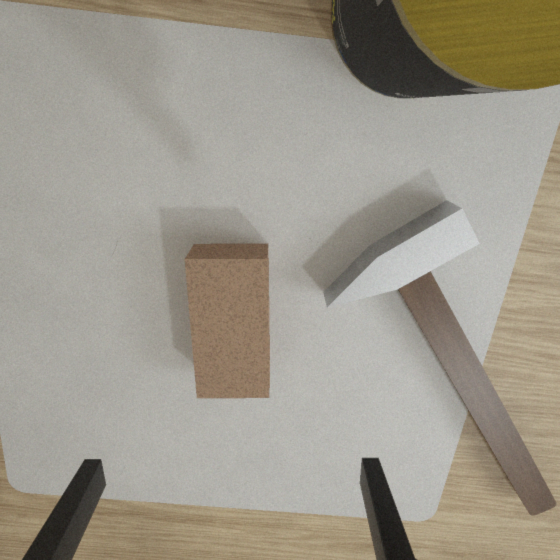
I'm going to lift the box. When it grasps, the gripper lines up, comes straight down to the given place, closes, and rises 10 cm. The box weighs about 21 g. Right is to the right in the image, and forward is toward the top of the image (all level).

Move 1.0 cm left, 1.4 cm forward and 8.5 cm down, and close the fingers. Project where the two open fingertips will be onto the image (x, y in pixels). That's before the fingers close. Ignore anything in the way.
(142, 319) and (313, 318)

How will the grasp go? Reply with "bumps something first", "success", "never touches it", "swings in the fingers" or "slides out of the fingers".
never touches it

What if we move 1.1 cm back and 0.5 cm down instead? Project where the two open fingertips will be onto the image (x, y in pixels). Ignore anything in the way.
(113, 486) and (356, 484)

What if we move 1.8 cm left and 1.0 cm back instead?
(57, 495) and (307, 494)

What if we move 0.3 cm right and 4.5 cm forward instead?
(90, 355) and (379, 353)
